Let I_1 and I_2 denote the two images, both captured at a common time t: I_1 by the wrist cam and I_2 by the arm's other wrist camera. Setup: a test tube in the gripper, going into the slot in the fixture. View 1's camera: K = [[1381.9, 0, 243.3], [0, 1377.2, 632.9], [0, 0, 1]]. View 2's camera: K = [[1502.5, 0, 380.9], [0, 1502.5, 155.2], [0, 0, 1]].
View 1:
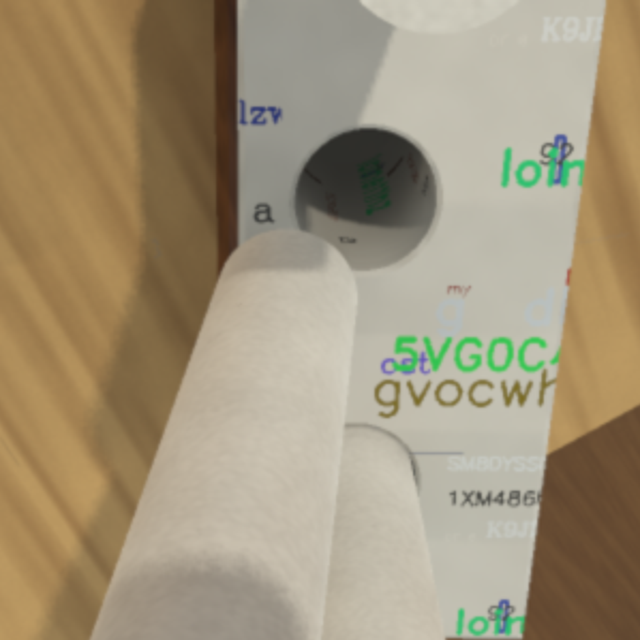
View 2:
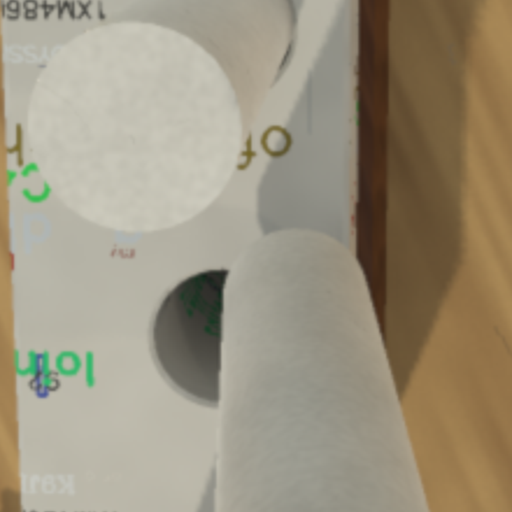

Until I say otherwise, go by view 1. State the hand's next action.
Tilt the test tube's back end 5° right, pivoting on its leading end. Move the test tube 0.0092 m right and 0.0061 m to the near side. Then push it straight in.
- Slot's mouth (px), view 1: x=365, y=202
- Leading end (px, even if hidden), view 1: x=287, y=295
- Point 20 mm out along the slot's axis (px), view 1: x=378, y=265
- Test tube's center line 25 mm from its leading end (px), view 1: x=265, y=393
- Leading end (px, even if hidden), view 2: x=295, y=295
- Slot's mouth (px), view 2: x=223, y=338
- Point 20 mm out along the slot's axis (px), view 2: x=200, y=407
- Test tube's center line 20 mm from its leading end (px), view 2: x=303, y=363
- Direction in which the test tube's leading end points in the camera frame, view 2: [-0.09, -0.21, 0.97]
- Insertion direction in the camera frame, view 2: [0.00, -0.21, 0.98]
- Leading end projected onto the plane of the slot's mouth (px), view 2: x=299, y=273
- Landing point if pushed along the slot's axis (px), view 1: x=286, y=270
